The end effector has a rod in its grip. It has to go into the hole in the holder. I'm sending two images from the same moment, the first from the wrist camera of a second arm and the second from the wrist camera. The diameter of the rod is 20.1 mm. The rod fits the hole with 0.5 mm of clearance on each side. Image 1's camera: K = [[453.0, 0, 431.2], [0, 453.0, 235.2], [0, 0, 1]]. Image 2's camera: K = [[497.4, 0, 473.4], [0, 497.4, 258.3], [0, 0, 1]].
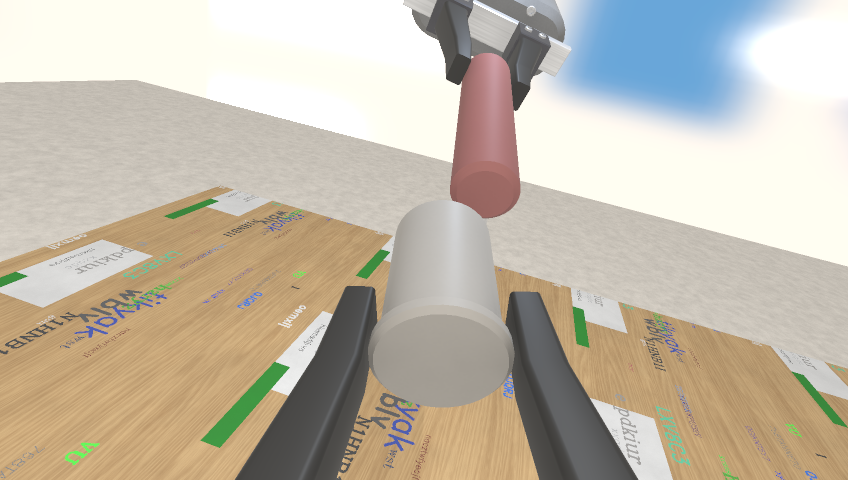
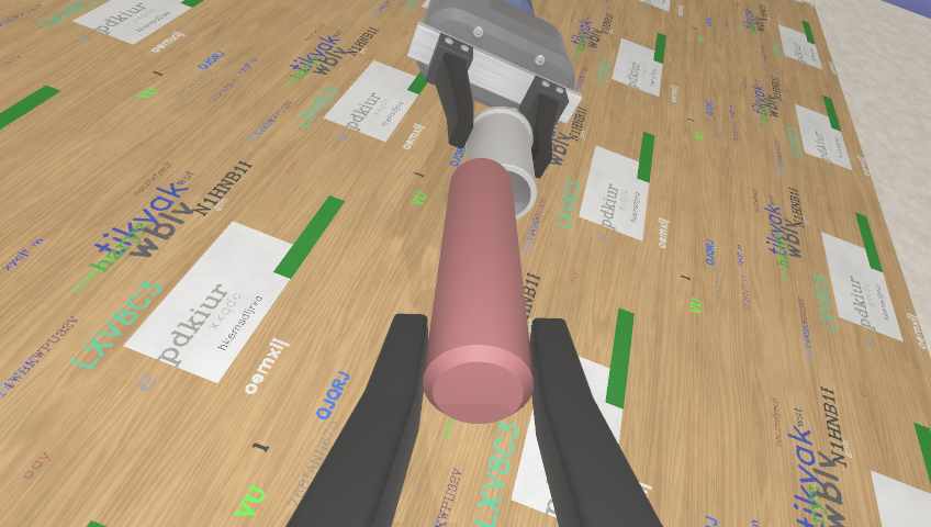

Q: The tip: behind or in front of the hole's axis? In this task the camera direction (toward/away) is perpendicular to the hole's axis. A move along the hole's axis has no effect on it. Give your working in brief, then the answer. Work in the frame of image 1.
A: Image 1: tip at (484, 195), hole at (442, 240)
Image 2: tip at (480, 184), hole at (501, 195)
Let g be the gap along the axis, d the offset away from image 1's camera, and s the offset to the right in image 1
s ≈ 12.5 mm
In image 1 it looks 13.0 mm out along the axis: 0.56 g - 0.83 d + 0.08 s = 13.0
In image 2 it looks -3.8 mm out along the axis: 0.57 g + 0.68 d - 0.46 s = -3.8
Solving: g = 11.5 mm, d = -6.7 mm
So: in front

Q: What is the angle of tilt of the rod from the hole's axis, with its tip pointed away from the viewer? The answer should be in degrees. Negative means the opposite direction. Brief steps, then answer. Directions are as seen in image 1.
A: Tip at (484, 195)
50 mm back along its center line: (485, 114)
If it were straight, that would be at (475, 132)
The difference has a component of 16.9 px toward the viewer
At about 2.62 px/mm, that's 16.9 / 2.62 = 6.5 mm
Its tail end leans asin(6.5 / 50) = 7° that way, so its tip points away from the viewer
So: 7

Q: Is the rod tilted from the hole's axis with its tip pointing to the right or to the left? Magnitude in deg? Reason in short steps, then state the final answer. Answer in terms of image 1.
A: Tip at (484, 195)
50 mm back along its center line: (485, 114)
If it were straight, that would be at (475, 132)
The difference has a component of 10.8 px to the right
At about 2.72 px/mm, that's 10.8 / 2.72 = 4.0 mm
Its tail end leans asin(4.0 / 50) = 5° that way, so its tip points to the left
So: 5° left
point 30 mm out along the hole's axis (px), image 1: (443, 189)
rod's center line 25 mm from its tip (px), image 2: (480, 222)
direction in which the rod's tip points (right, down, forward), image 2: [0.02, -0.55, 0.84]
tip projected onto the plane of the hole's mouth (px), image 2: (480, 166)
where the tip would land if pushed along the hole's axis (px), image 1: (487, 216)
